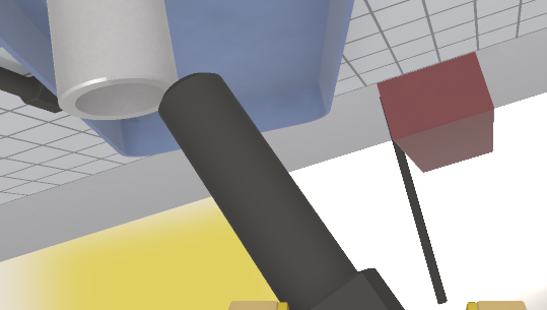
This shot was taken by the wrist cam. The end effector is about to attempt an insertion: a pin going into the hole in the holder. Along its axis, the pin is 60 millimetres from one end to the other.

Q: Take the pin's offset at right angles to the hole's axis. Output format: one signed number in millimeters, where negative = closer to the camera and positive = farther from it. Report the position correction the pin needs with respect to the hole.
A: 8.2
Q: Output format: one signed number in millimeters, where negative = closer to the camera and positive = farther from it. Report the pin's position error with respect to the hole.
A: -8.2
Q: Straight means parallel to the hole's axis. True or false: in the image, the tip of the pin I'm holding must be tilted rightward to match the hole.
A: True
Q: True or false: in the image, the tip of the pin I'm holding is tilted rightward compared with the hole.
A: False
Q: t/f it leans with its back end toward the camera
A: true
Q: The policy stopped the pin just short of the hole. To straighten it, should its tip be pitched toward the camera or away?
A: Its tip should be pitched toward the camera.
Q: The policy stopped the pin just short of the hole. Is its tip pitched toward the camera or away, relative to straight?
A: Its tip is pitched away from the camera.
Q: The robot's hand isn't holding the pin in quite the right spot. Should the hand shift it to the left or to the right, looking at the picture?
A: It should shift it to the left.
